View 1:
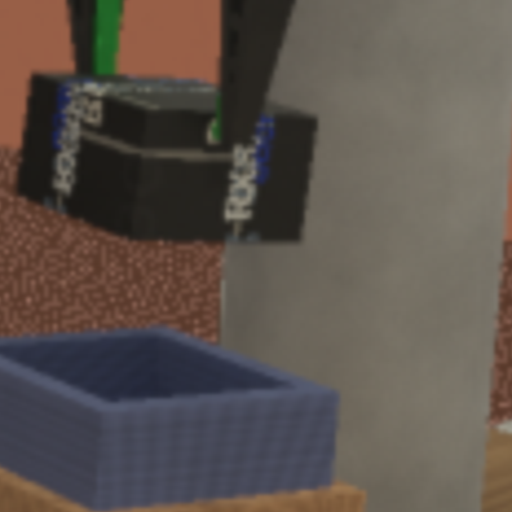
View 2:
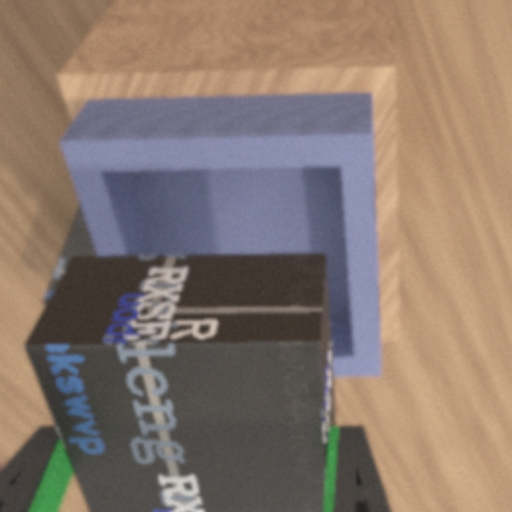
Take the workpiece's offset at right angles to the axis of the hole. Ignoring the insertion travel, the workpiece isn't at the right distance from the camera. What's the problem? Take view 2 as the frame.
It's too close to the camera.
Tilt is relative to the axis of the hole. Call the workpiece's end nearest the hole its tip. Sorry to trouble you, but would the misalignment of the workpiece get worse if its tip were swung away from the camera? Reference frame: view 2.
Yes
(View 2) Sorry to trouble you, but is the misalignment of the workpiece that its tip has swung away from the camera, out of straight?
Yes
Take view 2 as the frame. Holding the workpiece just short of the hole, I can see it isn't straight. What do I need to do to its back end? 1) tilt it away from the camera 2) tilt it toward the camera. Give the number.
1
